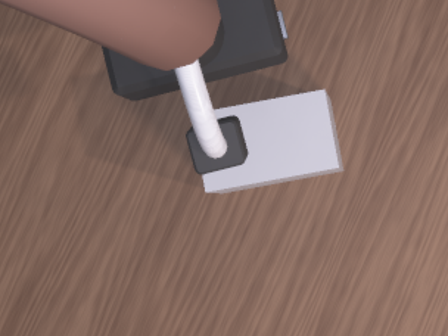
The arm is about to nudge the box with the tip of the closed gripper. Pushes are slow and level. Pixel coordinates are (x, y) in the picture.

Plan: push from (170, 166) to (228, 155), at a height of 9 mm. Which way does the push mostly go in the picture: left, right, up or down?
right

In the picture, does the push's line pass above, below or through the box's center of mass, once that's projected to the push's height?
Through it

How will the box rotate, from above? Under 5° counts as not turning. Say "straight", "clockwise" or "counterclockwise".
straight
